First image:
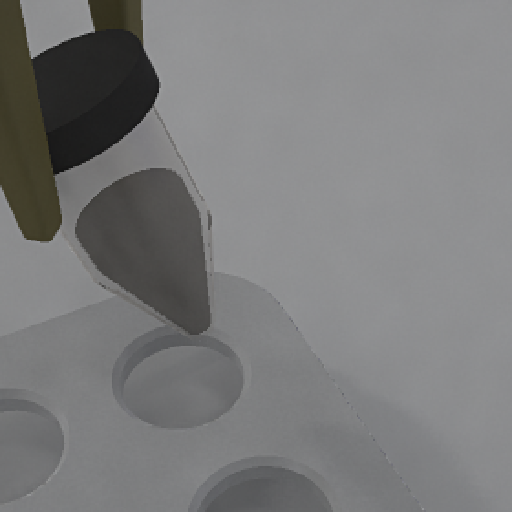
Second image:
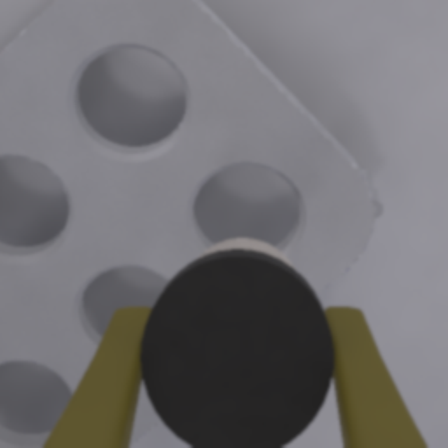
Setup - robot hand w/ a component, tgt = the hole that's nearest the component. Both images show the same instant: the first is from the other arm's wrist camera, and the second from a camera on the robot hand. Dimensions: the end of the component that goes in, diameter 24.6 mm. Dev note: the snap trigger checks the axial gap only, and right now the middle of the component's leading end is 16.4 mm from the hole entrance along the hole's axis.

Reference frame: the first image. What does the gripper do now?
Swing the component's tail end 19 deg right and 8 deg toward the camera, pivoting on its leading end. Shift the component 5.3 mm left and 2.9 mm away from the camera. Then push it straight in.
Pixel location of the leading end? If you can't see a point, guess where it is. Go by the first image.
(200, 327)
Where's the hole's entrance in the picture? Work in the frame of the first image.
(181, 374)
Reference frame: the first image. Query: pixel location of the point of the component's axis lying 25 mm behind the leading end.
(141, 229)
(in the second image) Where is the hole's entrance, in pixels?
(246, 218)
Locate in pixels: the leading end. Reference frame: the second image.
(244, 277)
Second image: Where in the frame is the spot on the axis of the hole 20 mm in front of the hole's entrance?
(245, 262)
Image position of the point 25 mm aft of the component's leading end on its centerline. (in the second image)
(241, 306)
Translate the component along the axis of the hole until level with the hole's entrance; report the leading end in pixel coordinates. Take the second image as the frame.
(244, 240)
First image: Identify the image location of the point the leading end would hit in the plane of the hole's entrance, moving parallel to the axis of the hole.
(207, 381)
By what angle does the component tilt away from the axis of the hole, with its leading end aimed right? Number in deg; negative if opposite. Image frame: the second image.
1
